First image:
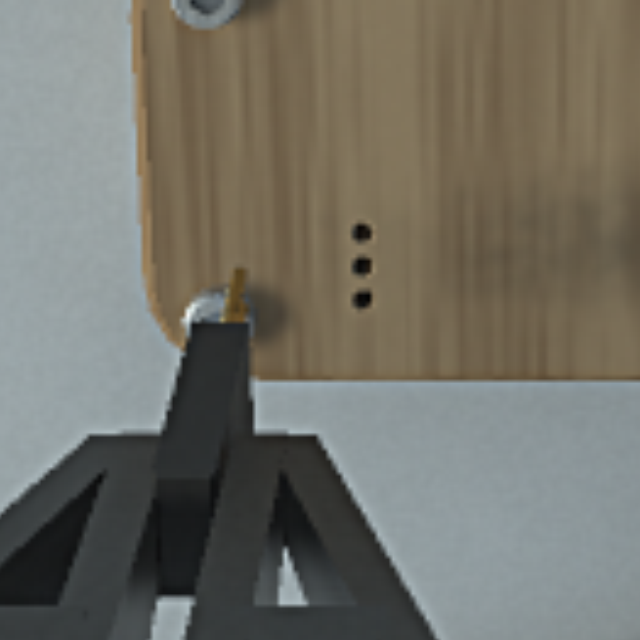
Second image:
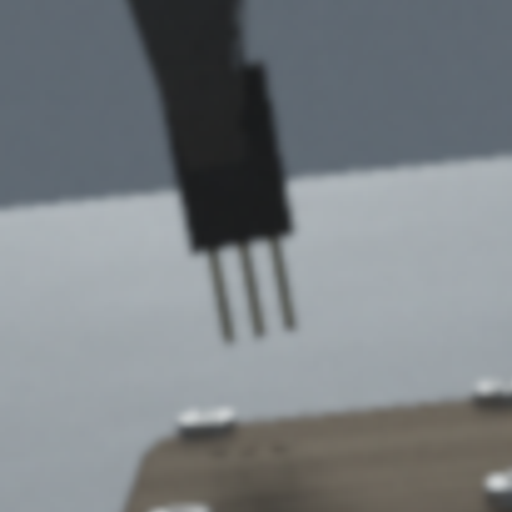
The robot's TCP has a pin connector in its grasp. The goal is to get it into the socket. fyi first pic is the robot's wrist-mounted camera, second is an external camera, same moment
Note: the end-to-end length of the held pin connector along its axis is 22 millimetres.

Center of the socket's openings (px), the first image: (363,266)
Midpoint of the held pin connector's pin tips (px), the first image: (241,307)
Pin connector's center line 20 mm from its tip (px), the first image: (191,517)
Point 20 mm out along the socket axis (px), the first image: (340,435)
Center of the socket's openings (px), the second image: (249,451)
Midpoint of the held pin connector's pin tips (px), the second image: (260,336)
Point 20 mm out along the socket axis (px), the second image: (221,201)
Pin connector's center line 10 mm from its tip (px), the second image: (237,215)
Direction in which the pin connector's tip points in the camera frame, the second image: [0.19, 0.97, 0.18]
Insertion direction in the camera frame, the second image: [0.12, 0.97, 0.20]
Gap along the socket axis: 8 mm
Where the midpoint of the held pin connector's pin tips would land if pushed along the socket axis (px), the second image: (271,433)
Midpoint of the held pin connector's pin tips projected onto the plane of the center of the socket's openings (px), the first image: (255,247)
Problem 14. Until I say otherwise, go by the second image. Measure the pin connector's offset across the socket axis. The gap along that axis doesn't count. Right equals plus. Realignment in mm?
-2 mm
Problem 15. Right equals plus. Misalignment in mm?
2 mm
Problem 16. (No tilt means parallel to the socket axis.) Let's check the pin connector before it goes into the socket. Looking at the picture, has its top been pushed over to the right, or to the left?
Left
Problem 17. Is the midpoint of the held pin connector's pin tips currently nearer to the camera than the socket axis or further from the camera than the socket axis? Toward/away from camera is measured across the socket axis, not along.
Further
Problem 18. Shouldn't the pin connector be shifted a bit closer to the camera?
Yes
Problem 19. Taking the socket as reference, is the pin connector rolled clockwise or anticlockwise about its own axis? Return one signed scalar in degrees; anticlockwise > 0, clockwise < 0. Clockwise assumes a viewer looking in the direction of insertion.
0.0
